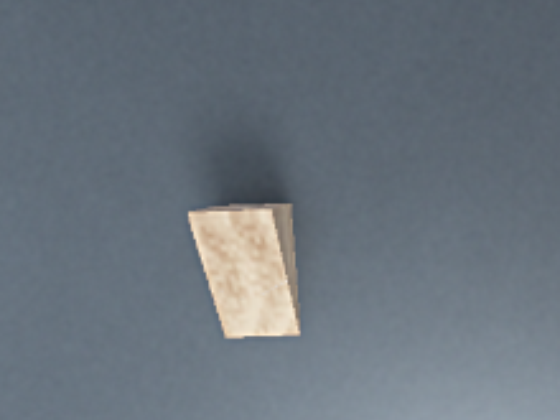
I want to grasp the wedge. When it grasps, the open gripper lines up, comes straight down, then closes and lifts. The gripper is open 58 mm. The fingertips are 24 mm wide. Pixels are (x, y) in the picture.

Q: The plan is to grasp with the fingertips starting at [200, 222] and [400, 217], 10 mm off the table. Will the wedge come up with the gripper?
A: Yes
